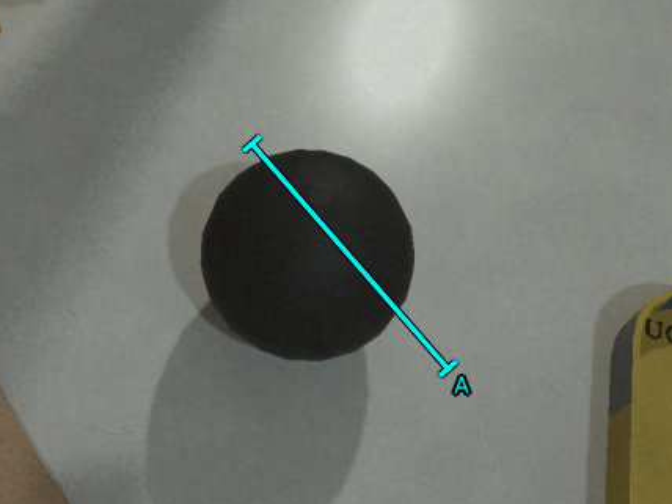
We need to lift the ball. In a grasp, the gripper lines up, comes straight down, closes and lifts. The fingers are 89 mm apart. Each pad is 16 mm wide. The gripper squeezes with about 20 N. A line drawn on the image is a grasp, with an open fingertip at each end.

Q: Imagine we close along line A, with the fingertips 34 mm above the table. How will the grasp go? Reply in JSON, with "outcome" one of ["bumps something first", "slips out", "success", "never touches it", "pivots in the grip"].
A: {"outcome": "success"}
